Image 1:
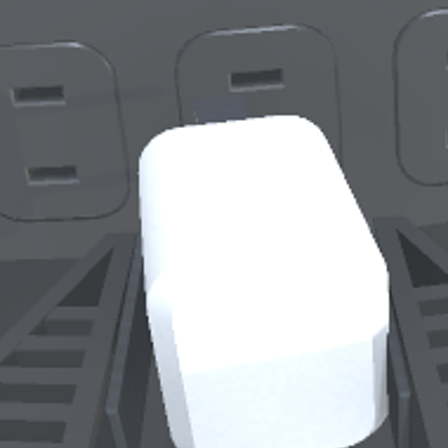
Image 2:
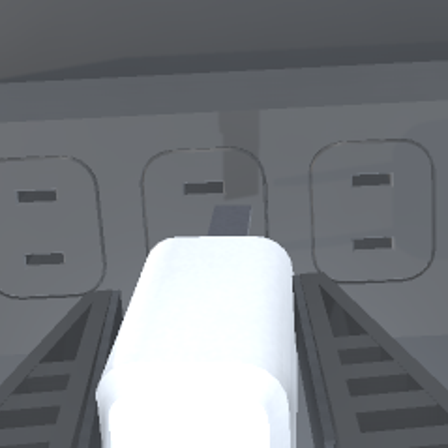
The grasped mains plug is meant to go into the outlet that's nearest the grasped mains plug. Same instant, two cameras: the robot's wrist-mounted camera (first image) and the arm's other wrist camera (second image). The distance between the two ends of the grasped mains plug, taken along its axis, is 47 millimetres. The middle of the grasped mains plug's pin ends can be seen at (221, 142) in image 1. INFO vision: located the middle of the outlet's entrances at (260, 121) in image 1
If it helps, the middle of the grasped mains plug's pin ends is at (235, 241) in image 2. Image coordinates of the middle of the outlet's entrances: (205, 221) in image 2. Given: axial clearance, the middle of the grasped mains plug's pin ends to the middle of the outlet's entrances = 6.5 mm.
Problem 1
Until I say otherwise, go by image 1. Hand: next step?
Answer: Tilt the grasped mains plug's tail end 4.2° to the left, pivoting on its tip. Shift the grasped mains plug 6 mm to the right and 1 mm away from the viewer. Then slide it straight in.
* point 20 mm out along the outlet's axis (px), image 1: (271, 193)
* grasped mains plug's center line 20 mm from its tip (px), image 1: (240, 221)
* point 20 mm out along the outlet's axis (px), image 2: (197, 287)
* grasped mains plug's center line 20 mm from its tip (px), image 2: (222, 316)
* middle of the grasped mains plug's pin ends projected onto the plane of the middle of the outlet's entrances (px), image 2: (236, 222)
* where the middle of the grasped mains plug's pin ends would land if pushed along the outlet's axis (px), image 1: (219, 121)
